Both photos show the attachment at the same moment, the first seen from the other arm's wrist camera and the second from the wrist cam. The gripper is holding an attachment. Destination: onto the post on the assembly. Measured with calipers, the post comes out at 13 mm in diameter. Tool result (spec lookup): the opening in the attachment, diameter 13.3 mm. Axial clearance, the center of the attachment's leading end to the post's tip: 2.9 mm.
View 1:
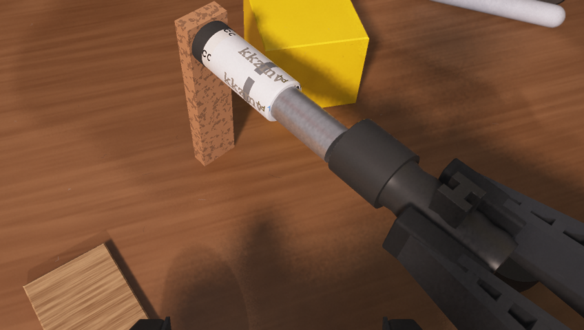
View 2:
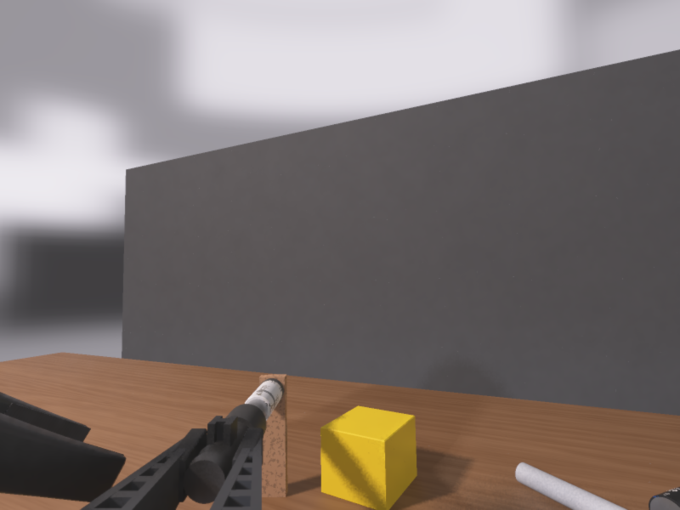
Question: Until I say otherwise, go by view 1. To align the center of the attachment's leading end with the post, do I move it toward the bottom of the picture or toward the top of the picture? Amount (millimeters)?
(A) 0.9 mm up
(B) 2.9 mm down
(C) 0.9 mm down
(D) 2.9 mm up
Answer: B
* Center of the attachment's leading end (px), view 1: (350, 144)
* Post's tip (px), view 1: (338, 146)
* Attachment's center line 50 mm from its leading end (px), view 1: (480, 249)
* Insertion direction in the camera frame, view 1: [-0.68, -0.61, 0.41]
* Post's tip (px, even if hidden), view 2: (244, 426)
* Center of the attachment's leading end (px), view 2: (246, 424)
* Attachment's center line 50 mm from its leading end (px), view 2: (210, 472)
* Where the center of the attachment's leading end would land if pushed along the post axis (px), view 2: (248, 422)
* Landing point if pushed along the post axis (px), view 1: (343, 139)
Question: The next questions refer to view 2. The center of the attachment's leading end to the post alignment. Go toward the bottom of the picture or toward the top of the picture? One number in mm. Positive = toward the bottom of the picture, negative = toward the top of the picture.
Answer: +2.2
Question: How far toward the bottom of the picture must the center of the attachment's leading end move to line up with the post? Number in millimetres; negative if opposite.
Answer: +2.2
